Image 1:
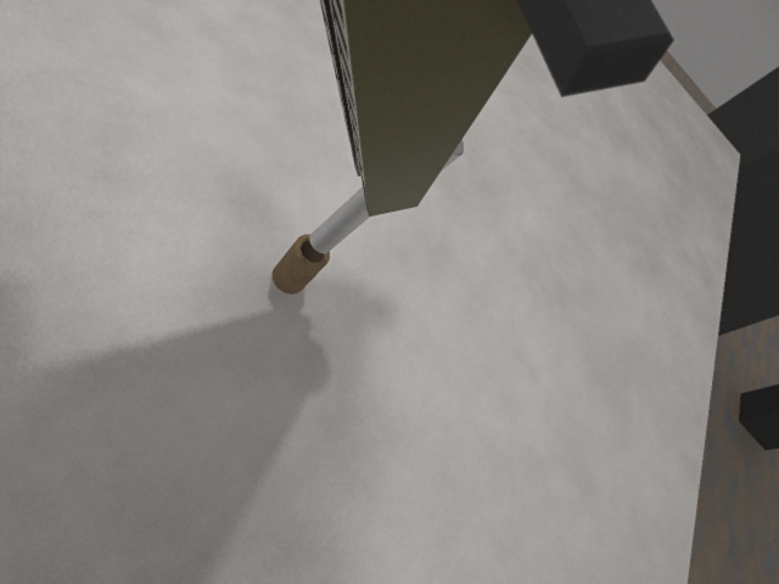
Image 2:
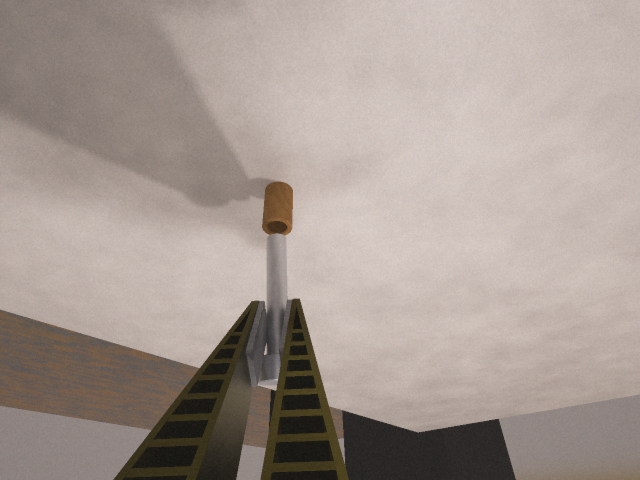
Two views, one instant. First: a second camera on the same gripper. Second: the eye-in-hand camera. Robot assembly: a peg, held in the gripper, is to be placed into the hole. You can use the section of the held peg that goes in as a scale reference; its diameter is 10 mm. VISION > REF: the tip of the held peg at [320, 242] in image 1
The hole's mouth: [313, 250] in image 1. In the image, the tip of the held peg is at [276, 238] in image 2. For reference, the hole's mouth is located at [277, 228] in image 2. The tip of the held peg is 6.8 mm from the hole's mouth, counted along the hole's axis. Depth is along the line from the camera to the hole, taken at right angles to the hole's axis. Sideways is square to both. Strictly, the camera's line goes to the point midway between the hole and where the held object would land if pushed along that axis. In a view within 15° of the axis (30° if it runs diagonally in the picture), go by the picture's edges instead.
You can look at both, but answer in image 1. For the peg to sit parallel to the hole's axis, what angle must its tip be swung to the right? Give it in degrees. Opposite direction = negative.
6
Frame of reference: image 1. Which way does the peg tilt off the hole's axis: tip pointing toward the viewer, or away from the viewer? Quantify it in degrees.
toward, 8 degrees
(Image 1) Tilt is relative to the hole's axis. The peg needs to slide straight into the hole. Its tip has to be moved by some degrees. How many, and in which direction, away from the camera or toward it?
8 degrees, away from the camera.
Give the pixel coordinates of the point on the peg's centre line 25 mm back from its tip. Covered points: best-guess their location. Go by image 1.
[358, 209]
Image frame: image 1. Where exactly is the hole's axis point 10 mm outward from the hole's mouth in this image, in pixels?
[323, 238]
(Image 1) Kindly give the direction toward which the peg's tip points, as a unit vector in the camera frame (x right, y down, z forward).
[-0.65, 0.43, 0.63]
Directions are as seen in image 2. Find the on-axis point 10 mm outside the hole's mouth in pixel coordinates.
[276, 243]
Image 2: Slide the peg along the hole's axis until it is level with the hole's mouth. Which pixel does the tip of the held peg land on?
[277, 228]
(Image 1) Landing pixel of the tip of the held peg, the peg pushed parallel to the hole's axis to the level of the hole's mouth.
[313, 250]
